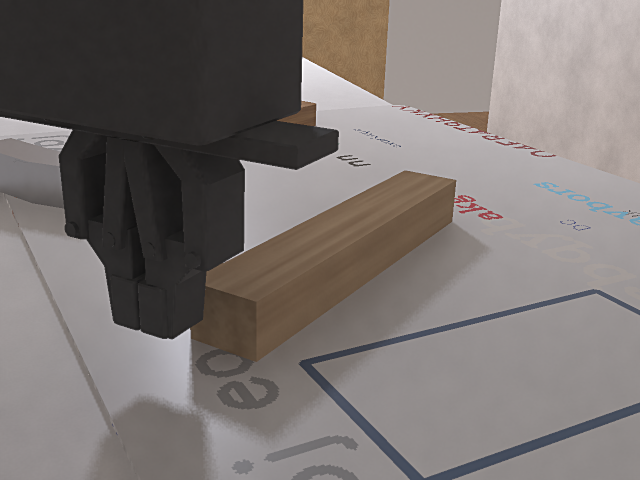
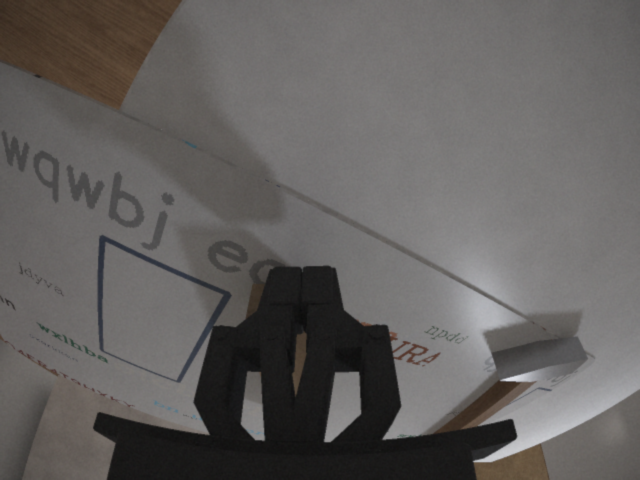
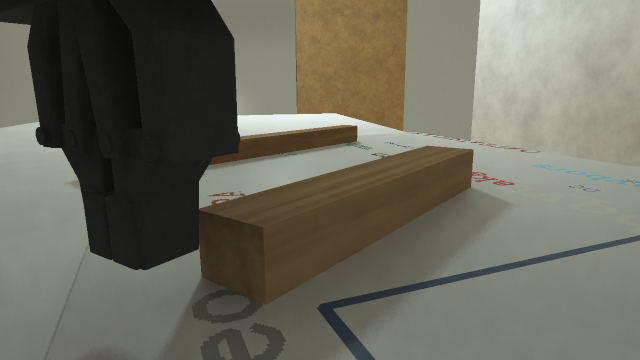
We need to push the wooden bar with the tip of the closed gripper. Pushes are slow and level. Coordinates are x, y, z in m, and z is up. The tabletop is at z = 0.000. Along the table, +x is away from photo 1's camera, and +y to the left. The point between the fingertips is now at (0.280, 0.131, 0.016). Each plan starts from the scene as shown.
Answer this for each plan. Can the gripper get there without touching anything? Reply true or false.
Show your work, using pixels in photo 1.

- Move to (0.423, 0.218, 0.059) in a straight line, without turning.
Path of the gripper's tip: (158, 319) to (27, 91)
Height above the table: 0.016 m to 0.059 m
Nothing is in the way.
Answer: true

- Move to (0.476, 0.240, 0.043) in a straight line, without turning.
Path of the gripper's tip: (158, 319) to (24, 101)
Height above the table: 0.016 m to 0.043 m
Nothing is in the way.
Answer: true

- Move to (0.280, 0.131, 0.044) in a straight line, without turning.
Path of the gripper's tip: (158, 319) to (153, 236)
Height above the table: 0.016 m to 0.044 m
Nothing is in the way.
Answer: true
